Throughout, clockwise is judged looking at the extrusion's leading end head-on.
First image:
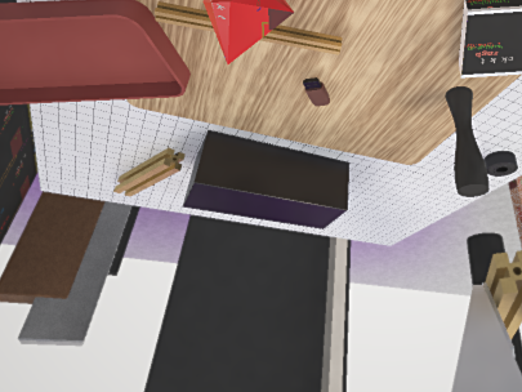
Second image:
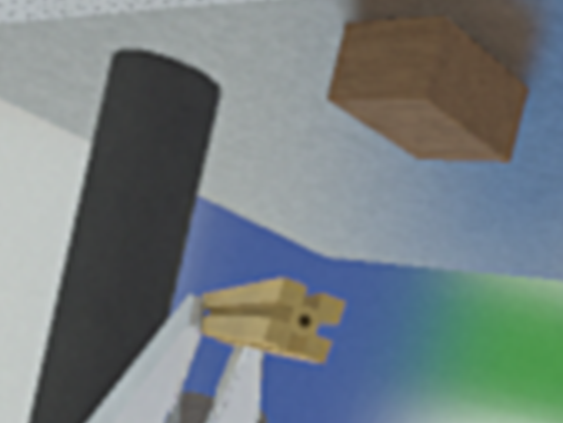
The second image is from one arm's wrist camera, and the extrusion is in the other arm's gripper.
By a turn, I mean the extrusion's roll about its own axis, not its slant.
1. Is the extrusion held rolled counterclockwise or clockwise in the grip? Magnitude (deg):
Clockwise, 5°
